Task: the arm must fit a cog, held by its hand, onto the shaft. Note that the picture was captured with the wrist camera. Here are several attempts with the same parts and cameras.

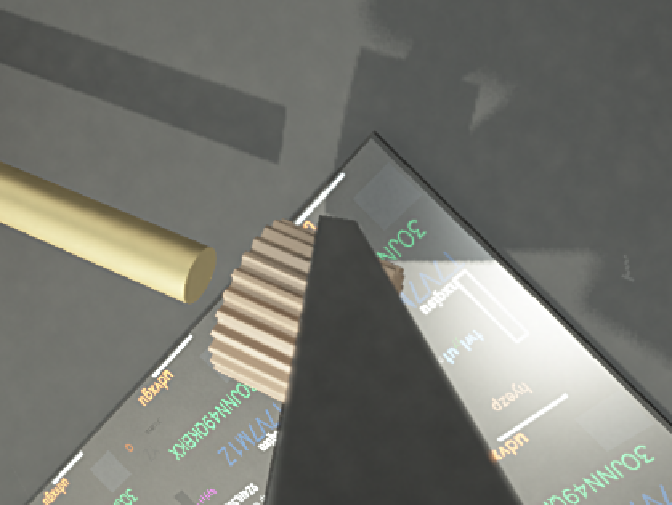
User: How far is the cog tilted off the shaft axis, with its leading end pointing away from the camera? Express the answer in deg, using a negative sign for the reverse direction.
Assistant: -1
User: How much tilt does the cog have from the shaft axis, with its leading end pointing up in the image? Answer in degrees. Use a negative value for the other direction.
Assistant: +1
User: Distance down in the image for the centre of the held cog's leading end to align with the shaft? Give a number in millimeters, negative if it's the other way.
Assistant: +0.5
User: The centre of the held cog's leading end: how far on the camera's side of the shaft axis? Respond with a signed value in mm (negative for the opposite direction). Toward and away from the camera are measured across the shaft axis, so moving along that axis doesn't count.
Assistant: +4.5
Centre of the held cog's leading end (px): (253, 294)

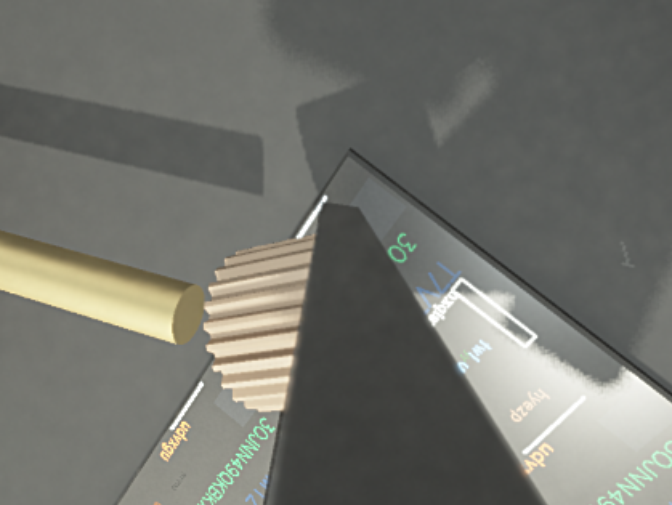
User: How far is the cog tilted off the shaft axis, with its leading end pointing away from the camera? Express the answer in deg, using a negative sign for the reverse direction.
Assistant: +18
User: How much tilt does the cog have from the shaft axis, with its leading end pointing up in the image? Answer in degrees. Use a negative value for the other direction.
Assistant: -19
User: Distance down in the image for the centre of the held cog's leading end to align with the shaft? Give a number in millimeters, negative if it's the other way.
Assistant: +0.8
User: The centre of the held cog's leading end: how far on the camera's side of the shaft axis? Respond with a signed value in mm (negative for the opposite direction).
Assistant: -1.3
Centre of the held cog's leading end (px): (257, 328)

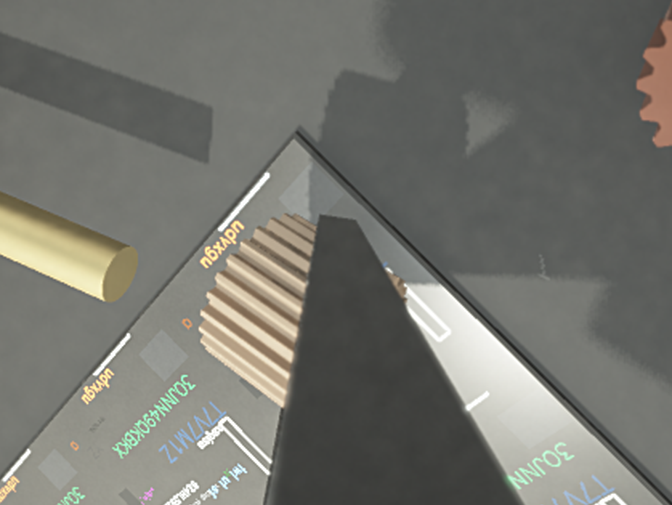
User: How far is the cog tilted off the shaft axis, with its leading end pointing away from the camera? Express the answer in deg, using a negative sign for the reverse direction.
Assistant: +8
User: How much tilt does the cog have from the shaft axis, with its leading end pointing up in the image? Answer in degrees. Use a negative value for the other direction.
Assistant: +11
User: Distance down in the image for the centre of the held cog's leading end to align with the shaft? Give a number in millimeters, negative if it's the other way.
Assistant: +6.5
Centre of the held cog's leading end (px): (257, 284)

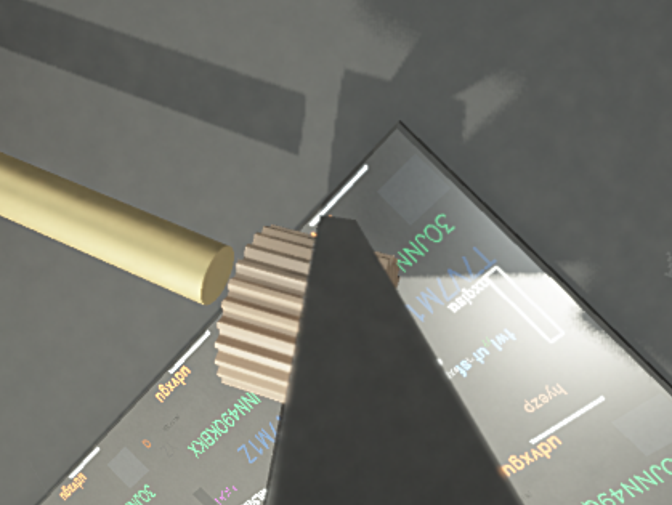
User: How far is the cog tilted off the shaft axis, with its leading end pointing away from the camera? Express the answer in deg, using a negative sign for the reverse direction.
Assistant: 0
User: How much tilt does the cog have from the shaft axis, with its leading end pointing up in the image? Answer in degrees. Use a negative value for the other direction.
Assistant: -7
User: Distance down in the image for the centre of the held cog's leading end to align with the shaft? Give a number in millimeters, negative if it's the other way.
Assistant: -1.8
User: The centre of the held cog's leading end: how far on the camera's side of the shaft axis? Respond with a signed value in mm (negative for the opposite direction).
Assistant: -1.3
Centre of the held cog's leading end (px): (252, 304)

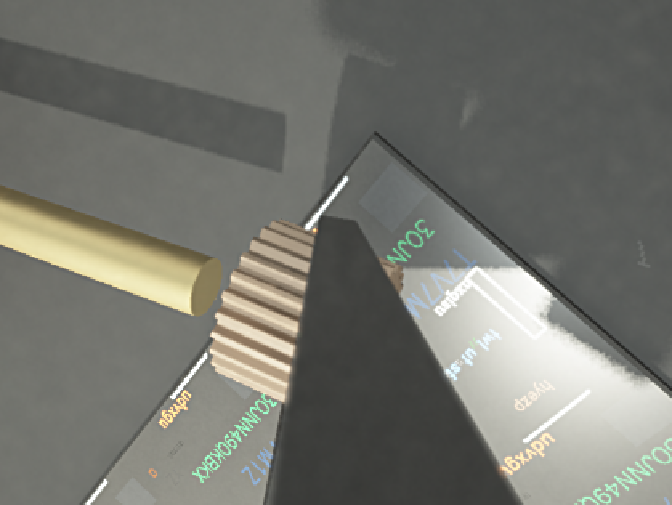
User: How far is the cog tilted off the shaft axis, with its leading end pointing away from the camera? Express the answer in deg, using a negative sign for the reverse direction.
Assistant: -3
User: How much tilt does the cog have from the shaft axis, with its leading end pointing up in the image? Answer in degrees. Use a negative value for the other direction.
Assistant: +3
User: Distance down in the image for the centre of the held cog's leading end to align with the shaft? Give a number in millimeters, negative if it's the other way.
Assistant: +1.0
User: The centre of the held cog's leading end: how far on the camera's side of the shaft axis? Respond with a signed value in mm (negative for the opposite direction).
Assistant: +3.0
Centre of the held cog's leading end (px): (253, 296)
